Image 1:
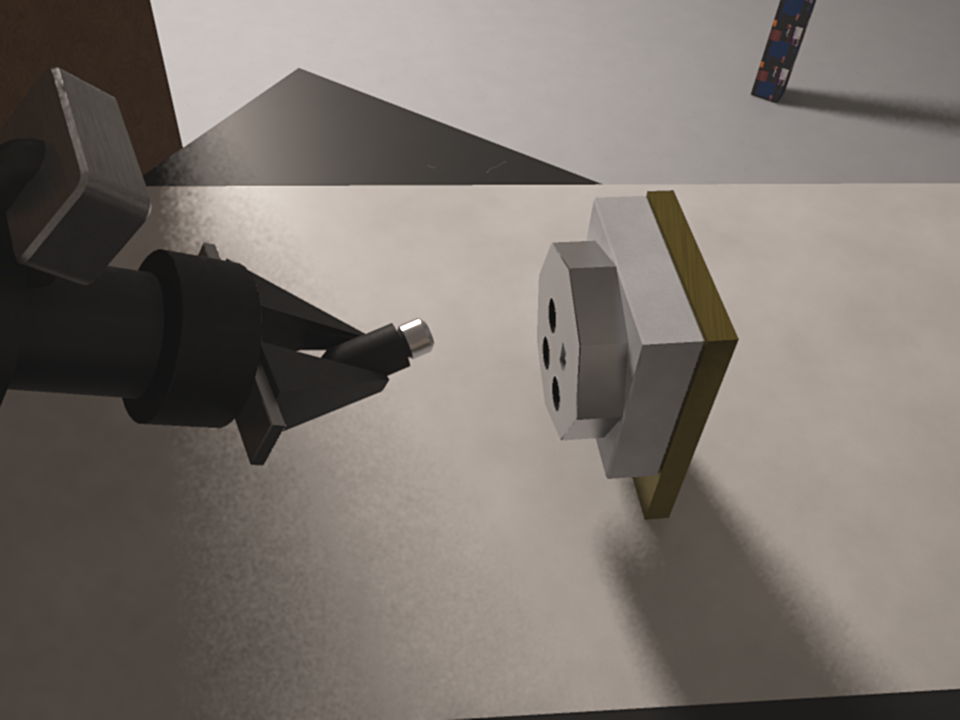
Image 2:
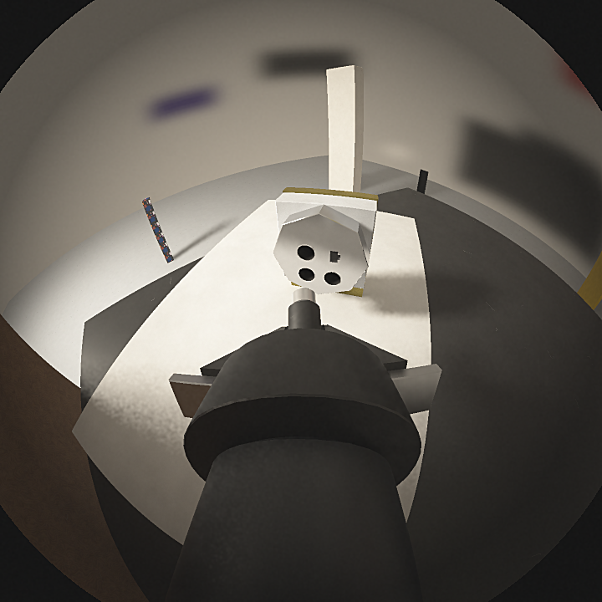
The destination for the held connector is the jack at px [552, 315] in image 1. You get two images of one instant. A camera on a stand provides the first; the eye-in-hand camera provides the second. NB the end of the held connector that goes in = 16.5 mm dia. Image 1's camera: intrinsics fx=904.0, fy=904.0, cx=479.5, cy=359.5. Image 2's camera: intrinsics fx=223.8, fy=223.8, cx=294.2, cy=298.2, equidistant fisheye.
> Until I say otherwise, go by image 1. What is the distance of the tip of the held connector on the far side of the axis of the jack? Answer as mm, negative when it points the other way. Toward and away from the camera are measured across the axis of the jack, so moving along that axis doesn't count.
-16.8

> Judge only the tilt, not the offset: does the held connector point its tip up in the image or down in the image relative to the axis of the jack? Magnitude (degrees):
up, 20 deg

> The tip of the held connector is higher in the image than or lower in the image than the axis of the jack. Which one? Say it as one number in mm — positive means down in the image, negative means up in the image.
4.7

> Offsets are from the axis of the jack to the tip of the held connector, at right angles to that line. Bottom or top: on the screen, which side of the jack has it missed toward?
bottom

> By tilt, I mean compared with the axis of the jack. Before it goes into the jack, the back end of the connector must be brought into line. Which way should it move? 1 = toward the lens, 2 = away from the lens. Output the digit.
2

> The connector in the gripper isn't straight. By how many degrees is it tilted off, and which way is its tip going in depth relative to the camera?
4°, tip away from the camera

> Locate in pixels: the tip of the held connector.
(429, 332)

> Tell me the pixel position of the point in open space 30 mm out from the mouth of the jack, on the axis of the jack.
(490, 319)

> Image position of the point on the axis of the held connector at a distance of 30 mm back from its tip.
(367, 358)

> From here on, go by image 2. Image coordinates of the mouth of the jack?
(305, 252)

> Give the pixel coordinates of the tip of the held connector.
(303, 292)

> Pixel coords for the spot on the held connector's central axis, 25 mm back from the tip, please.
(304, 324)

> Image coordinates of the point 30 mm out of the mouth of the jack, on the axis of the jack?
(296, 272)

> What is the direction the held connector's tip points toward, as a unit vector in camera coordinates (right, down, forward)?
[-0.01, -0.83, 0.56]

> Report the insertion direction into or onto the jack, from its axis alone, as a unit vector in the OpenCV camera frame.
[0.30, -0.69, 0.65]

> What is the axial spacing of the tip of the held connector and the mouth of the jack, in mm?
60.7 mm

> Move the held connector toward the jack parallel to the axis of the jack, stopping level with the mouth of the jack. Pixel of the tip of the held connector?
(321, 247)

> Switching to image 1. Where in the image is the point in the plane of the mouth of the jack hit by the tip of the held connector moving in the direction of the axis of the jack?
(560, 325)

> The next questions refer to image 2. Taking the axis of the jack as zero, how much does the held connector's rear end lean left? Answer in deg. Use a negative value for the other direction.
-20

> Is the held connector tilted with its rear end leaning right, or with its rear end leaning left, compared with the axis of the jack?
right
